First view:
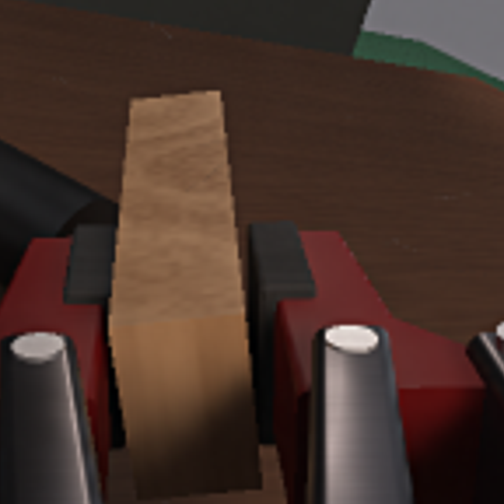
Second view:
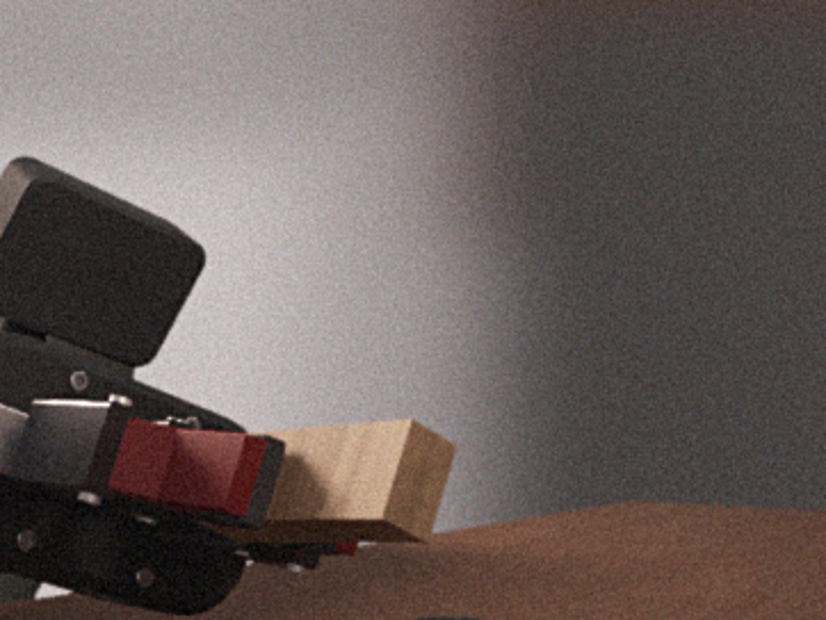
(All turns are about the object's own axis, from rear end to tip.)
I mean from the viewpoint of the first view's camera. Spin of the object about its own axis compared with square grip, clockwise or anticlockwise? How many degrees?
5.8° anticlockwise
